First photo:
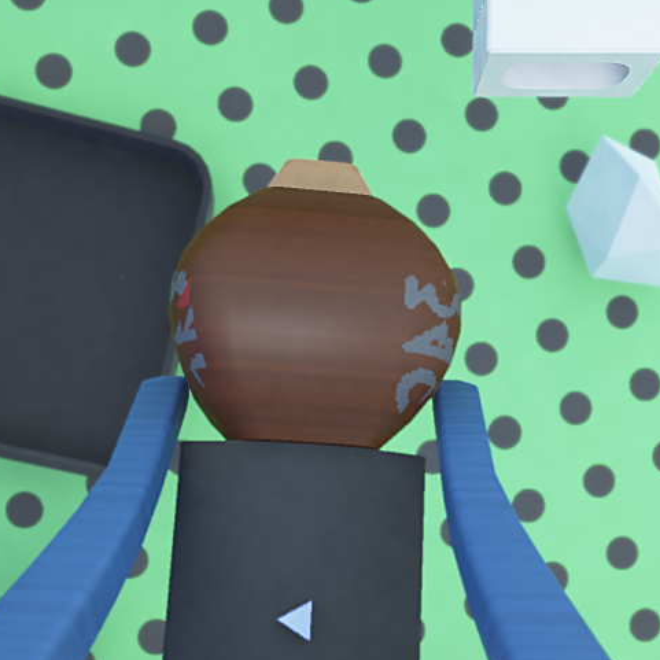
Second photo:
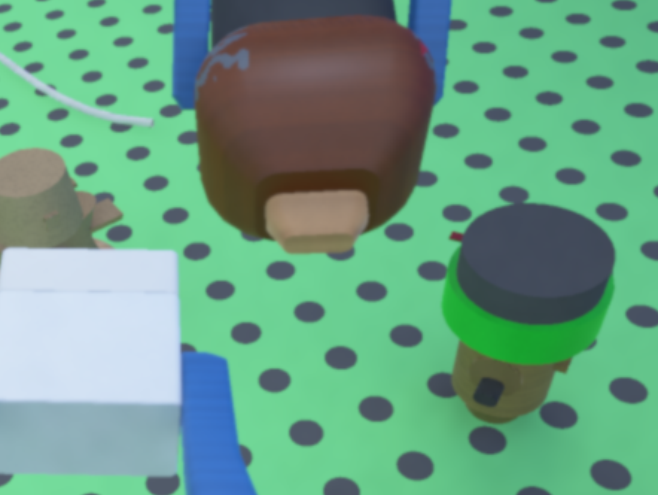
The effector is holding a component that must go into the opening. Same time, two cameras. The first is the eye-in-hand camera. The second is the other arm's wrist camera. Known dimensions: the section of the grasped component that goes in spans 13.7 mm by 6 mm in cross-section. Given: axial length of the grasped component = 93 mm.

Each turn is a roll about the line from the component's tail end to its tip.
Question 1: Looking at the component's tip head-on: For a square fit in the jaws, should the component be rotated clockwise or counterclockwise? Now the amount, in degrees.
clockwise, 7 degrees
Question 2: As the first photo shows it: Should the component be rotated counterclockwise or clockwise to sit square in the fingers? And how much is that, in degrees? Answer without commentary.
counterclockwise, 7 degrees
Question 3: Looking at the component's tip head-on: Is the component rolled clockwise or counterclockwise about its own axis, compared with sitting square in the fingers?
counterclockwise
